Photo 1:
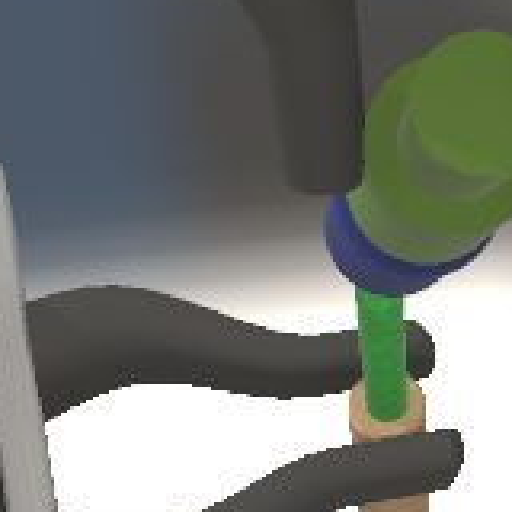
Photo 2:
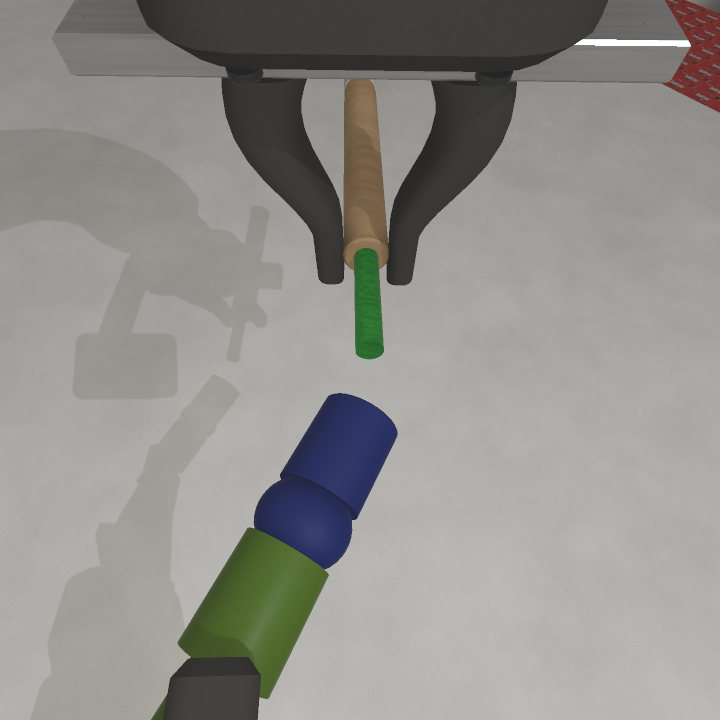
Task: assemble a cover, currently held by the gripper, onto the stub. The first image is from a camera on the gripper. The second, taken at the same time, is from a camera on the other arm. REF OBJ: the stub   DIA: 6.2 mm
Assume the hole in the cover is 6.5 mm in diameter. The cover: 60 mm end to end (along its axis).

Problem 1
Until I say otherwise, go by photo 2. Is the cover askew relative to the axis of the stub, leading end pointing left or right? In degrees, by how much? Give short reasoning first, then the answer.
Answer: Leading end at [361, 417]
30 mm back along its center line: [281, 563]
If it were straight, that would be at [365, 583]
The difference has a component of 85.2 px left
At about 6.16 px/mm, that's 85.2 / 6.16 = 13.8 mm
Its back end leans asin(13.8 / 30) = 27° that way, so its leading end points right
Answer: Right, 27°
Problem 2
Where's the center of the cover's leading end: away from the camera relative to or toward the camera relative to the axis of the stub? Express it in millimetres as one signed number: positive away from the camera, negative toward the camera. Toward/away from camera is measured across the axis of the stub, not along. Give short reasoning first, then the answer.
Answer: Photo 2: leading end at [361, 417], stub at [369, 350]
Photo 1: leading end at [392, 230], stub at [379, 290]
Let g be the gap along the axis, d the offset away from photo 2's camera, and s the offset to the right in photo 2
s ≈ -2.0 mm
In photo 2 it looks 13.1 mm out along the axis: 0.8 g + 0.6 d + 0.01 s = 13.1
In photo 1 it looks 2.0 mm across the axis (right is positive): 0.98 d - 0.2 s = 2.0
Solving: g = 15.2 mm, d = 1.6 mm
Answer: 1.6
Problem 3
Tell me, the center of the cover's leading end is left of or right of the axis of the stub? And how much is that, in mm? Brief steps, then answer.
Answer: Leading end at [361, 417], stub at [369, 350]
Gap along the axis ≈ 15.2 mm
Pushed straight on, it lands at [360, 355]
Its miss has a component of 9.4 px left
Scale that way ≈ 4.63 px/mm
Offset = 9.4 / 4.63 = 2.0 mm
Answer: Left, 2.0 mm
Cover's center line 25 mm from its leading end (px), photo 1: [421, 189]
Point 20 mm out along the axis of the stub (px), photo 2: [372, 435]
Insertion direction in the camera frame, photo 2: [-0.02, -0.81, 0.59]
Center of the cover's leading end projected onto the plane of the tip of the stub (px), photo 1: [396, 300]
